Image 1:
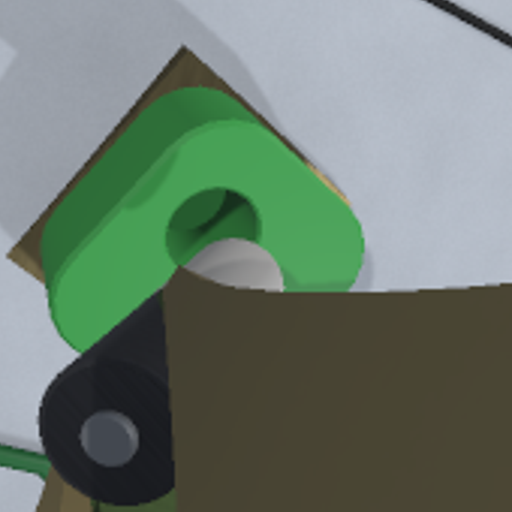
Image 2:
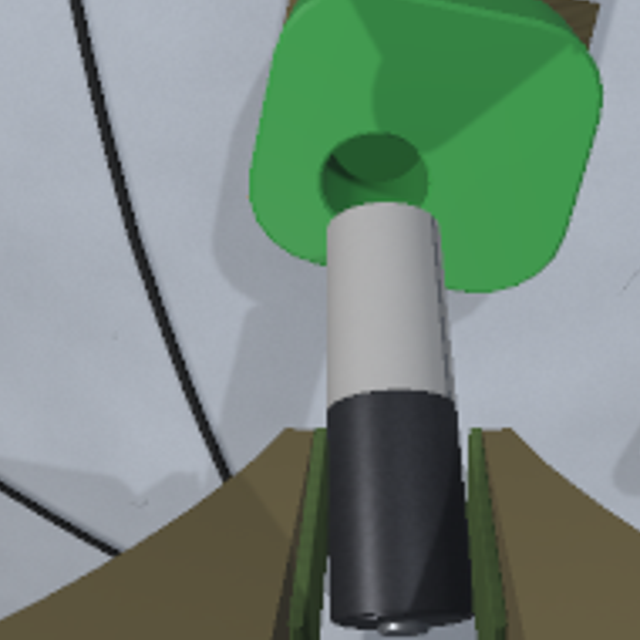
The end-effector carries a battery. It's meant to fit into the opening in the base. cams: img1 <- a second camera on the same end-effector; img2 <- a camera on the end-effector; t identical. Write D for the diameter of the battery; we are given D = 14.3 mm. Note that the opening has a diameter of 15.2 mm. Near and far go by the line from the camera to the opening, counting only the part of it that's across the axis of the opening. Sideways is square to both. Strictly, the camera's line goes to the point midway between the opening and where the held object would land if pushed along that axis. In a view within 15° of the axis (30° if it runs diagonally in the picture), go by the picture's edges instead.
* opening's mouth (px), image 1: (213, 235)
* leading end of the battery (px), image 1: (234, 287)
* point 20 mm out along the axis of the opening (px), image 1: (251, 298)
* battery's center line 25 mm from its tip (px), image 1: (189, 344)
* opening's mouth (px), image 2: (375, 184)
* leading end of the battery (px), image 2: (383, 230)
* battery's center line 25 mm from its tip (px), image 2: (391, 411)
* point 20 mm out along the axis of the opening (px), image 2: (371, 247)
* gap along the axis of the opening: 1.48 cm
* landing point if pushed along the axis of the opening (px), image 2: (384, 185)
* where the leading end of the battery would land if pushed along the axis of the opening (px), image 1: (208, 242)
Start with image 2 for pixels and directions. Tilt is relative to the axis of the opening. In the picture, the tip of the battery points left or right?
left
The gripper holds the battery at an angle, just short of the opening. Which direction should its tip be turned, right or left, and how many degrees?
Right, 4.3 degrees
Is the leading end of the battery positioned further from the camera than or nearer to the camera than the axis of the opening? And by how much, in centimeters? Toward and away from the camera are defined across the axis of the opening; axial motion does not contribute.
further, 0.01 cm
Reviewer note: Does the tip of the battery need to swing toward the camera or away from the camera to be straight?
The tip needs to swing 31.6° away from the camera.
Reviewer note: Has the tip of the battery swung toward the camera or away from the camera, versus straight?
The tip has swung 31.6° toward the camera.
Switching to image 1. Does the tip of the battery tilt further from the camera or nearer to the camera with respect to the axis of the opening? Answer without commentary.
further
